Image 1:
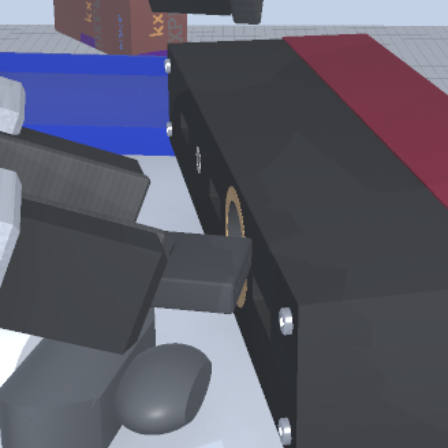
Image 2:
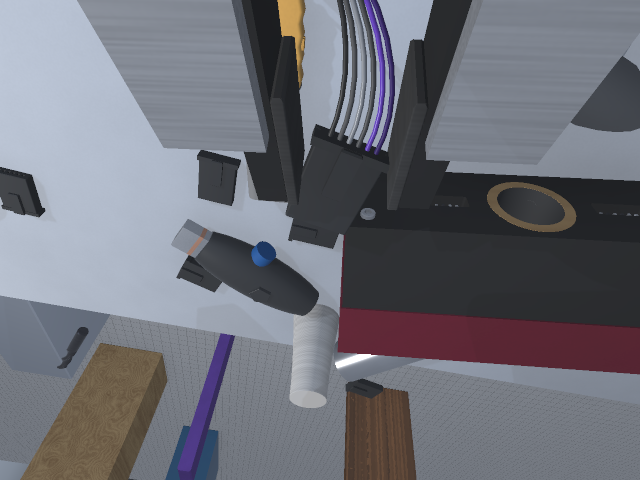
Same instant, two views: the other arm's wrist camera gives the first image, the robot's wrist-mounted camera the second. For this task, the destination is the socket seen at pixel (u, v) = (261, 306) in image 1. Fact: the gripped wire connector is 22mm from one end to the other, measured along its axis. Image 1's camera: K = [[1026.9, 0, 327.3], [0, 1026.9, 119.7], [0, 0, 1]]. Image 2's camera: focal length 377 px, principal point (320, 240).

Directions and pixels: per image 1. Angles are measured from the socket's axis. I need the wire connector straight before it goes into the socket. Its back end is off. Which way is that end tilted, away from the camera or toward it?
Away from the camera.
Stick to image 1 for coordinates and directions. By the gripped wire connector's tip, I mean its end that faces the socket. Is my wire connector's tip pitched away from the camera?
No.
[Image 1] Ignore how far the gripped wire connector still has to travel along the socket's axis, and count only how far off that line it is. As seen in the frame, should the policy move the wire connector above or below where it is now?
Below
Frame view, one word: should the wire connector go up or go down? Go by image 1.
down
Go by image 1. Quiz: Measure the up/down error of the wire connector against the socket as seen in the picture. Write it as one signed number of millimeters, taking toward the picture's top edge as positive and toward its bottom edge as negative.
+5.1 mm
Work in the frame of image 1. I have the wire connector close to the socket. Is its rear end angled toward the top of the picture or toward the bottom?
Top
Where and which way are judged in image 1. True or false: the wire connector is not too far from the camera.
True
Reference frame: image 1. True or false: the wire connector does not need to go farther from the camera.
False
